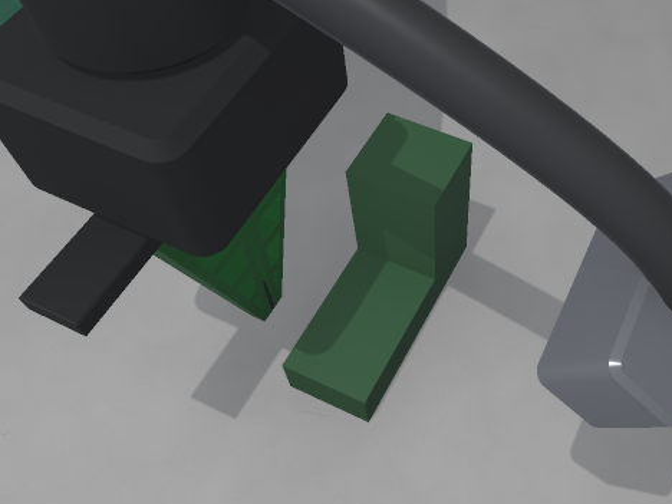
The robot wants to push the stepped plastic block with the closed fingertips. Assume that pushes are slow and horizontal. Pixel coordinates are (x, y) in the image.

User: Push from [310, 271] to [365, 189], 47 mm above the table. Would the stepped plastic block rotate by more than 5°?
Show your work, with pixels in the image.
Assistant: In the image, it goes mostly up.
The center of mass is at [395, 254]. Projected to the push's height, it's at [392, 214].
The push's line passes left of the center of mass.
Pushing up, left of the center of mass, turns it clockwise.
Answer: Yes
